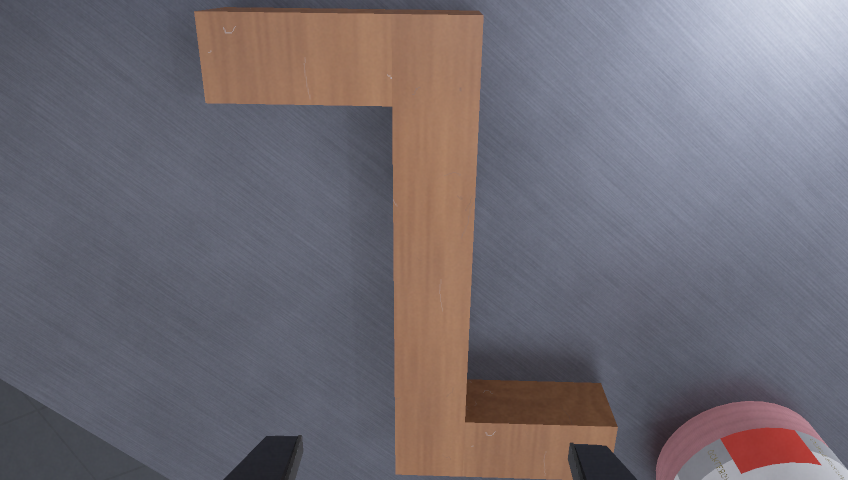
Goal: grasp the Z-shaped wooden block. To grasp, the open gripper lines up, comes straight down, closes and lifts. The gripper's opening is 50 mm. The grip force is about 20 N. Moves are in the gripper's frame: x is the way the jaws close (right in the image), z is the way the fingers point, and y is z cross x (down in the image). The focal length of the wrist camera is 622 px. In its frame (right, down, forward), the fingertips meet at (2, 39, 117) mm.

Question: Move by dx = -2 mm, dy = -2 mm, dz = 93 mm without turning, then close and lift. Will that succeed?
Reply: Yes.
